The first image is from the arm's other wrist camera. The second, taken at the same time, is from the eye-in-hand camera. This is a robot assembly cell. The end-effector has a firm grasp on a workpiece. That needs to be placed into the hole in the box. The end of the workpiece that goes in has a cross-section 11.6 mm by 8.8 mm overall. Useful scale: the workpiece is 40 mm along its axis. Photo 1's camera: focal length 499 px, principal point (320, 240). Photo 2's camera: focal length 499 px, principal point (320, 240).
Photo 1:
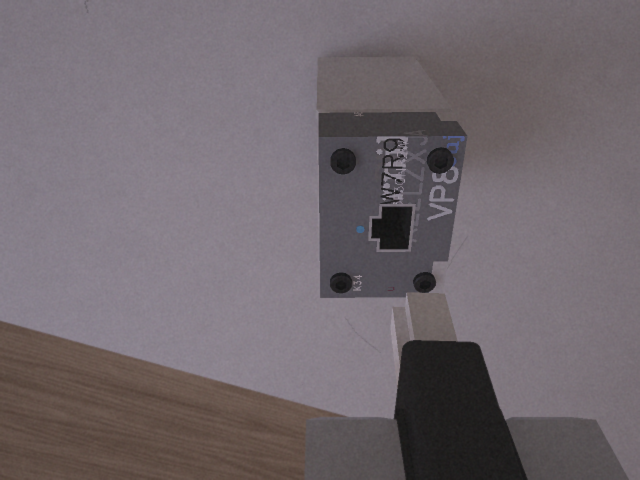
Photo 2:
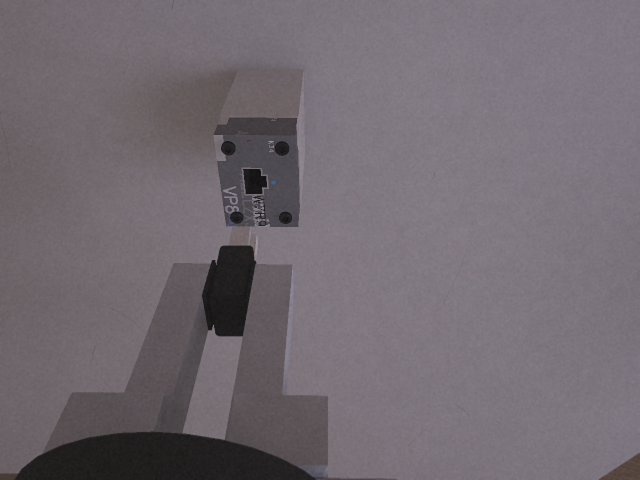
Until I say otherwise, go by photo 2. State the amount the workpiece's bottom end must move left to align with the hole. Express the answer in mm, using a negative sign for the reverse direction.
+0.9

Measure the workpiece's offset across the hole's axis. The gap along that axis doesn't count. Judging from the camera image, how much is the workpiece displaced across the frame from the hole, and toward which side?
0.9 mm toward the right

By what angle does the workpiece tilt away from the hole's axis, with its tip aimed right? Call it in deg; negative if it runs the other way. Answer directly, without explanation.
-2.3

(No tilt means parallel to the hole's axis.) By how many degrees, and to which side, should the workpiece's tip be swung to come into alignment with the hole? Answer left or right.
2.3 degrees, right

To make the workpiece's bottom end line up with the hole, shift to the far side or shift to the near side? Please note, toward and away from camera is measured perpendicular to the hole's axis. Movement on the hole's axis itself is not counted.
near side

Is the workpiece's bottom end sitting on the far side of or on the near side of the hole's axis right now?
far side

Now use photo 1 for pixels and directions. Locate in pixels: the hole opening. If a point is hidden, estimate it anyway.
(395, 228)

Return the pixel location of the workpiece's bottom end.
(421, 317)

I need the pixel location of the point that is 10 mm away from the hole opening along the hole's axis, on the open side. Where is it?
(401, 250)

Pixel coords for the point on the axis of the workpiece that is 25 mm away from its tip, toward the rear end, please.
(445, 437)

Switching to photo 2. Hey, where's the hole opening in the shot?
(253, 181)

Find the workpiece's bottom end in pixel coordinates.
(242, 238)

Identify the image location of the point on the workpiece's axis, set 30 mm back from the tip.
(234, 294)

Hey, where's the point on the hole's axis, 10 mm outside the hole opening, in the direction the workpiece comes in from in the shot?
(250, 194)

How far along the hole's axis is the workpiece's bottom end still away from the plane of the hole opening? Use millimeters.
36.3 mm

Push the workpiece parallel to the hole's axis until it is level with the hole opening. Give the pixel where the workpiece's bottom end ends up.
(253, 187)

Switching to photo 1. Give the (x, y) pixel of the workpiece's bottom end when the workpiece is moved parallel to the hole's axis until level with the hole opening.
(396, 218)
